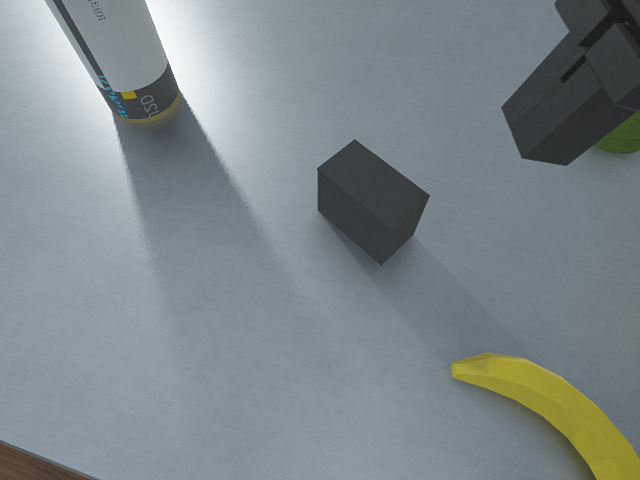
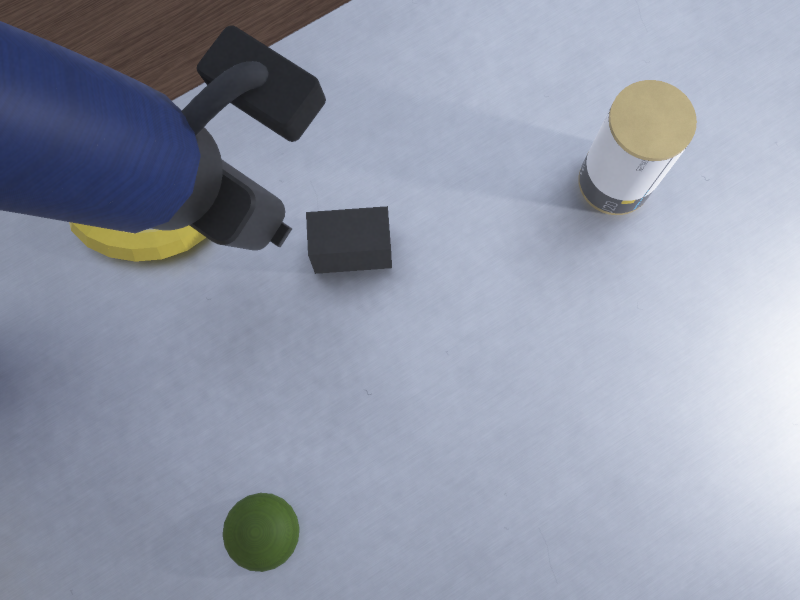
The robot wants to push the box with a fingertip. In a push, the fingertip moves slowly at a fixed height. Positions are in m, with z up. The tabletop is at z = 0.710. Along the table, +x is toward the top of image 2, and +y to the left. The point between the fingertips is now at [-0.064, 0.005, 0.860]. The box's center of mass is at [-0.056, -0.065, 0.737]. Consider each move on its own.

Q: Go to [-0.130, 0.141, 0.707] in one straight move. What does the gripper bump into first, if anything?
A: The table

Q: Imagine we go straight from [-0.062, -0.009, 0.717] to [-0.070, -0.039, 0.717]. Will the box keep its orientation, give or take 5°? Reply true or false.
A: false

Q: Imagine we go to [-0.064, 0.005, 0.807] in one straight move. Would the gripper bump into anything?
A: No.

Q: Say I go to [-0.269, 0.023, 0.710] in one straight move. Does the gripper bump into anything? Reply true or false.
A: true

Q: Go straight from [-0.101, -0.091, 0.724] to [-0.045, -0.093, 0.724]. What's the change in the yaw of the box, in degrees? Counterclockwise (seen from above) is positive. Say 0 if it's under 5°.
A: 50

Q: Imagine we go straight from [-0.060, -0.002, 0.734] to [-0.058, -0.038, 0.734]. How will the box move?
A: It slides along with almost no turn.

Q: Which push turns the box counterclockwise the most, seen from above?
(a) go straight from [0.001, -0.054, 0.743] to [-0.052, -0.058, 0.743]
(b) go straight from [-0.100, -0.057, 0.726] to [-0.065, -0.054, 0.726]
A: (a)
